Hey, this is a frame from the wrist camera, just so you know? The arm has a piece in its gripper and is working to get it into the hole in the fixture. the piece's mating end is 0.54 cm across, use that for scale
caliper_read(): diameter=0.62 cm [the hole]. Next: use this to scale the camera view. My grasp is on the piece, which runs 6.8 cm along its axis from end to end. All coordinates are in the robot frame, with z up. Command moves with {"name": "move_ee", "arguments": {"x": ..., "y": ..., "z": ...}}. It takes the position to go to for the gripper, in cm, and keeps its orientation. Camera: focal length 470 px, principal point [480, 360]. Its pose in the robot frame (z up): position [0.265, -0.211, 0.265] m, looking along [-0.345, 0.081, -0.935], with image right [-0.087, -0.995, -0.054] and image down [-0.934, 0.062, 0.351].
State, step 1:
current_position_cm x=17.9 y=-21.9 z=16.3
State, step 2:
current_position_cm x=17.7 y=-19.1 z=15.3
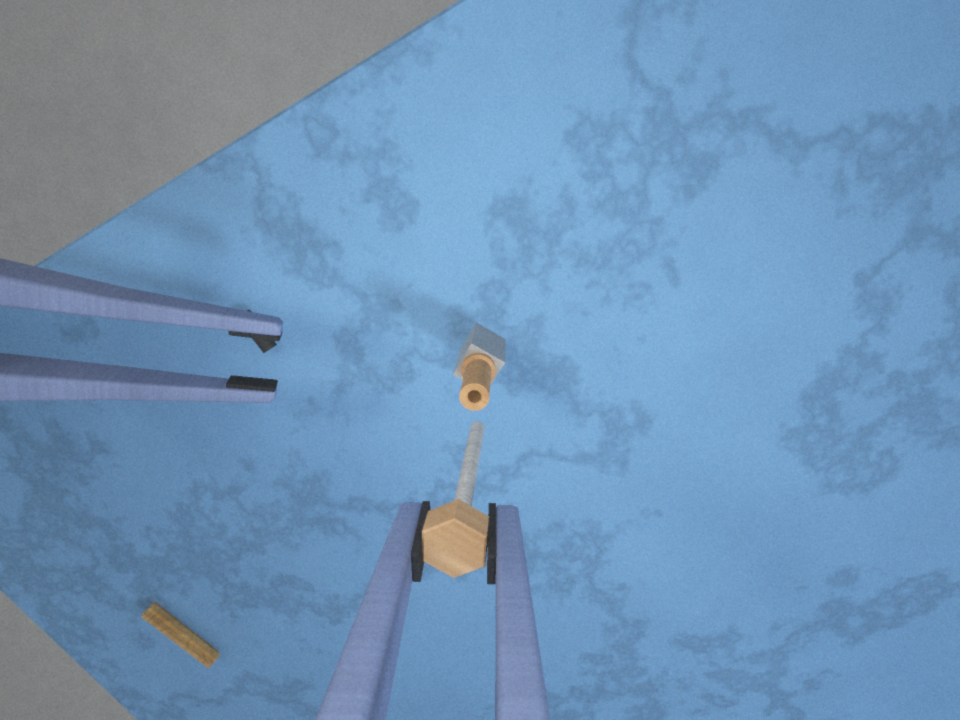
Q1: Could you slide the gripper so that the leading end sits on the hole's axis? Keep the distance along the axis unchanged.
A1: {"name": "move_ee", "arguments": {"x": 17.6, "y": -18.8, "z": 15.3}}

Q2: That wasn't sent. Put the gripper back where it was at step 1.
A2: {"name": "move_ee", "arguments": {"x": 17.9, "y": -21.9, "z": 16.3}}

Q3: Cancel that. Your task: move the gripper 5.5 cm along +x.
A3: {"name": "move_ee", "arguments": {"x": 23.2, "y": -19.1, "z": 15.3}}
